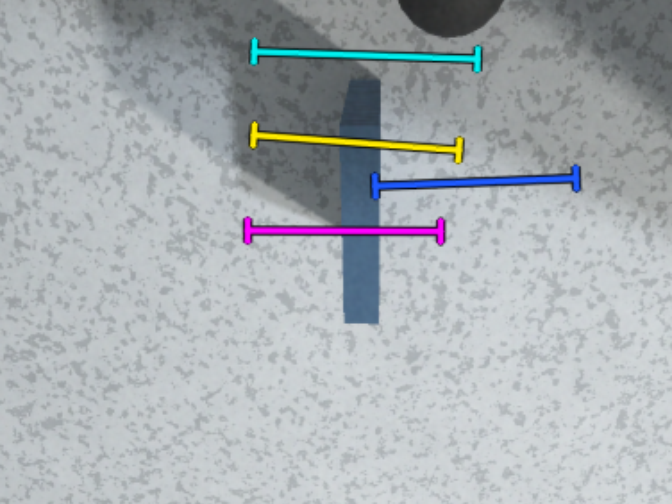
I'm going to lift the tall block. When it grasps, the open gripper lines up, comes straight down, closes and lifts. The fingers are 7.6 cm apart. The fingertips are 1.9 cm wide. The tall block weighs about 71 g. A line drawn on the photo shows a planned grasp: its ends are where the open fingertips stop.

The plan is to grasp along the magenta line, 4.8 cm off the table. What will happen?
It's held firmly, and lifts cleanly.
